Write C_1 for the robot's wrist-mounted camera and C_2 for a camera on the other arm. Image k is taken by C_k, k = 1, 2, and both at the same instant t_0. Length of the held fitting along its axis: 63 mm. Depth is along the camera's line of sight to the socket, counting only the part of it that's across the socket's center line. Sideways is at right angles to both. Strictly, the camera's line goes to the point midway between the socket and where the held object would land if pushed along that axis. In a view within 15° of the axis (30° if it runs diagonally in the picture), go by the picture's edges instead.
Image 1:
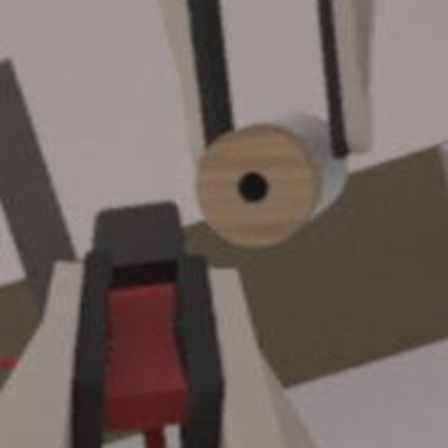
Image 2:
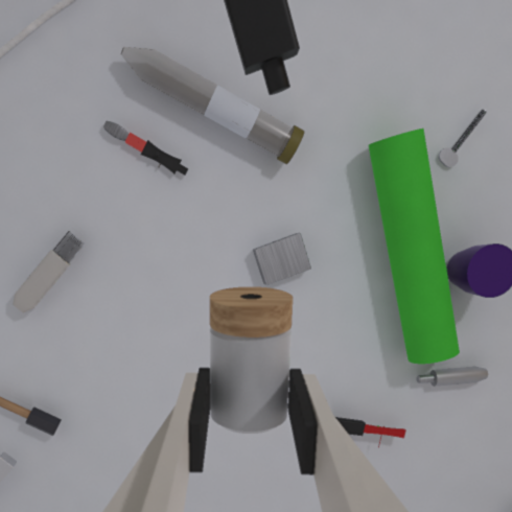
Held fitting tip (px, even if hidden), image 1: (139, 227)
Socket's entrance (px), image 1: (252, 187)
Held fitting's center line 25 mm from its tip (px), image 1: (141, 280)
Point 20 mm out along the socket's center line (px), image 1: (213, 209)
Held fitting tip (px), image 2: (279, 91)
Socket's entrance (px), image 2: (251, 296)
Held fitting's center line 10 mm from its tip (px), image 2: (262, 28)
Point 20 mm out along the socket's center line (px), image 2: (253, 189)
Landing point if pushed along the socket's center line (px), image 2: (272, 297)
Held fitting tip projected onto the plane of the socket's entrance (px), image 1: (223, 185)
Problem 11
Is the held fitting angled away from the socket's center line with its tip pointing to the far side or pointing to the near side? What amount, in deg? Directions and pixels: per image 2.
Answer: 3.8° to the near side
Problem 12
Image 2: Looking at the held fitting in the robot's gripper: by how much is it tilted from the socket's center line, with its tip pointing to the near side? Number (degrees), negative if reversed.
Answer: 3.8
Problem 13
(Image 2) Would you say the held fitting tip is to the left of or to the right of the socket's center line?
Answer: Right
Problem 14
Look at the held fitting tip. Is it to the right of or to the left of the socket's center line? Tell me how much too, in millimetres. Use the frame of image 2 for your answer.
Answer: 4.1 mm right
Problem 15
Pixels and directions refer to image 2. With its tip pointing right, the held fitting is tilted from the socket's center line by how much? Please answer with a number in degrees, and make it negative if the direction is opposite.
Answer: 18.8
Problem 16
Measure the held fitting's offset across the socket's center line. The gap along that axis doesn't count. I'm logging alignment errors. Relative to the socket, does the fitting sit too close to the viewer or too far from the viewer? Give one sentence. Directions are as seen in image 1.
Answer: It sits too far from the viewer.
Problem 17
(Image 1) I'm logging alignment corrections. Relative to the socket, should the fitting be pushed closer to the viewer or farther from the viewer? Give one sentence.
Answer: It should be pushed closer to the viewer.
